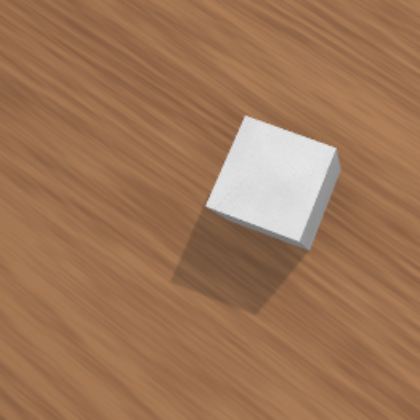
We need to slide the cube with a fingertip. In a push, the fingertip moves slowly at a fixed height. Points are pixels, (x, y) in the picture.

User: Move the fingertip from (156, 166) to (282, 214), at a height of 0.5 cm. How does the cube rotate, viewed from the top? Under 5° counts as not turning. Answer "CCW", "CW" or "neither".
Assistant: CCW
